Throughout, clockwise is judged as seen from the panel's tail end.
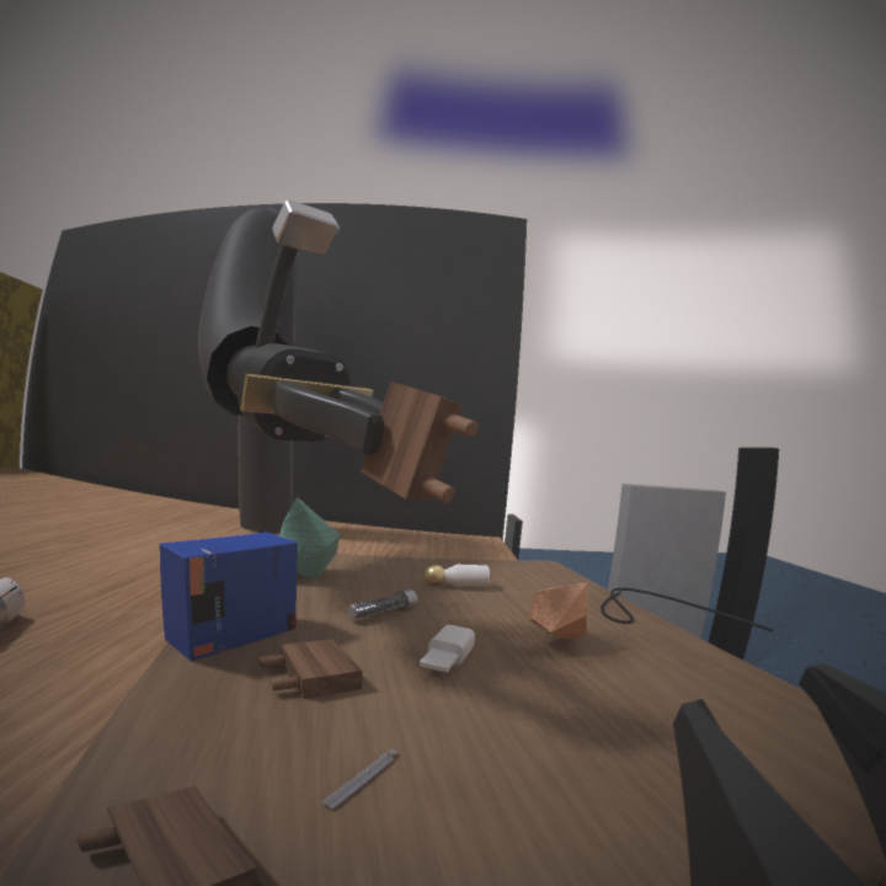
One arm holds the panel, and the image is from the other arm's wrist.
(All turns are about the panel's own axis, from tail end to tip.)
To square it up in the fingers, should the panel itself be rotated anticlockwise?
No

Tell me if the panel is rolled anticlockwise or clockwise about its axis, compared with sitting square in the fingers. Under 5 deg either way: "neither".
Anticlockwise
